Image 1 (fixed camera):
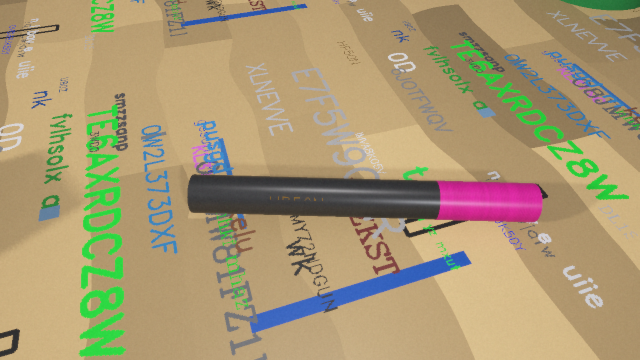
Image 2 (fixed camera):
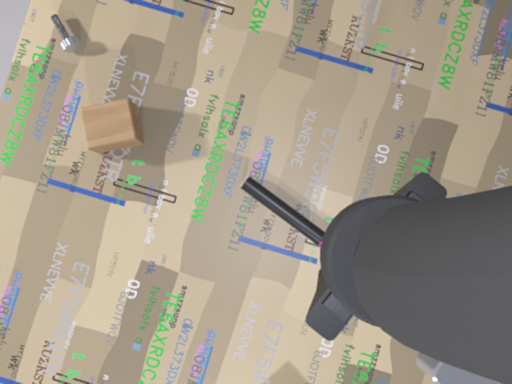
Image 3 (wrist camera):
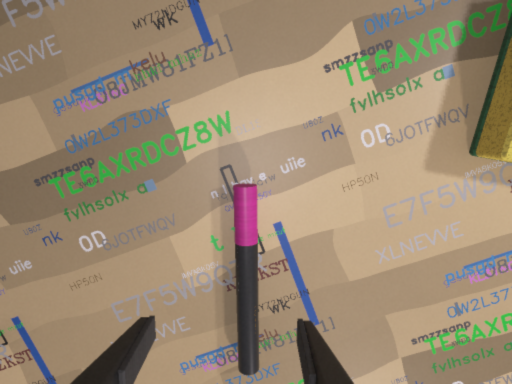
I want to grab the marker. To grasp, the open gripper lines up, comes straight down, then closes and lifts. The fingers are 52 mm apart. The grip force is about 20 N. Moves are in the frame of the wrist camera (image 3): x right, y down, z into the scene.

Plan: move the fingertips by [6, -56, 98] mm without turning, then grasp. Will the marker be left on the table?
No.

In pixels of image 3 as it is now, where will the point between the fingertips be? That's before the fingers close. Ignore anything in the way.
[248, 183]

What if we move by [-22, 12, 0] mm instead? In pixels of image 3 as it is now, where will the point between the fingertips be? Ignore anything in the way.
[167, 361]

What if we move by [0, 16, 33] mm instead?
[232, 332]

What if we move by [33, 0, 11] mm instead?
[311, 316]

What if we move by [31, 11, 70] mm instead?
[289, 294]
